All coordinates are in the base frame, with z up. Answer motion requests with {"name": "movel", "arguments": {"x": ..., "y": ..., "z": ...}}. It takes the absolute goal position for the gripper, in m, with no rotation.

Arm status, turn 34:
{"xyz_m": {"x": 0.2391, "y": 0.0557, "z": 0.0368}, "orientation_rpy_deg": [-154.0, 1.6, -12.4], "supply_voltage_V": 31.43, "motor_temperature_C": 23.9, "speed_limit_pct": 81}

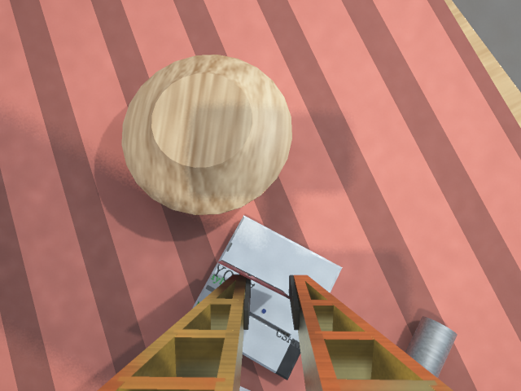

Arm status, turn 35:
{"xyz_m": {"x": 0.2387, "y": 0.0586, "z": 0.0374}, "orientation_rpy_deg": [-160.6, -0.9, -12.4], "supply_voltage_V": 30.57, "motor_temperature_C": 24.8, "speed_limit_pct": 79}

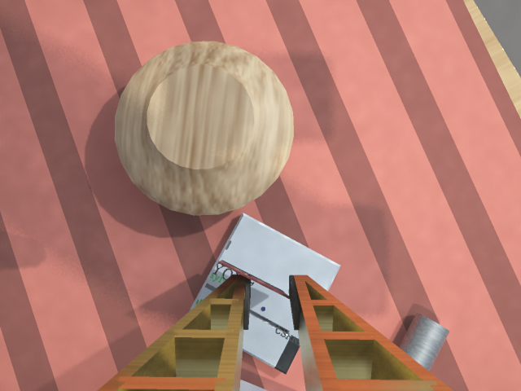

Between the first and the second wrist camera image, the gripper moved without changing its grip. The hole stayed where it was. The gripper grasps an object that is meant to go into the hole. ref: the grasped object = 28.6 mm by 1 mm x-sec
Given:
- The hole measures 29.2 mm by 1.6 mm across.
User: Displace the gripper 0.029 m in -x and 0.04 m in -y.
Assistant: {"name": "movel", "arguments": {"x": 0.2097, "y": 0.0186, "z": 0.0374}}
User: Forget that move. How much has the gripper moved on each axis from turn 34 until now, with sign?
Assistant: {"x": -0.0004, "y": 0.0029, "z": 0.0006}
